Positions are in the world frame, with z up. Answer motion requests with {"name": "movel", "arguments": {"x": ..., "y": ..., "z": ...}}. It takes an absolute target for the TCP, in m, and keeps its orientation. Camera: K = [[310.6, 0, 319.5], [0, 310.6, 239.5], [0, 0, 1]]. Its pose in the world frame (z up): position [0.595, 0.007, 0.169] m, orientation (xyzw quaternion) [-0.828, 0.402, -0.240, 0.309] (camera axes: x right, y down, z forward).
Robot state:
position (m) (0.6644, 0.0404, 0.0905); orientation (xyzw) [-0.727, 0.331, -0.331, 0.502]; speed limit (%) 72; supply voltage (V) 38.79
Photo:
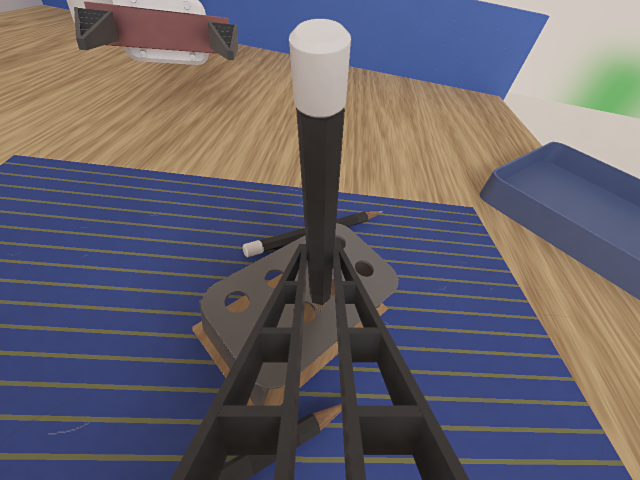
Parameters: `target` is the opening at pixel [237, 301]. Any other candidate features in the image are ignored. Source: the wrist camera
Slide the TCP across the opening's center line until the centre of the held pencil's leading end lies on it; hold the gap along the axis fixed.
{"name": "movel", "arguments": {"x": 0.6416, "y": 0.0737, "z": 0.0934}}
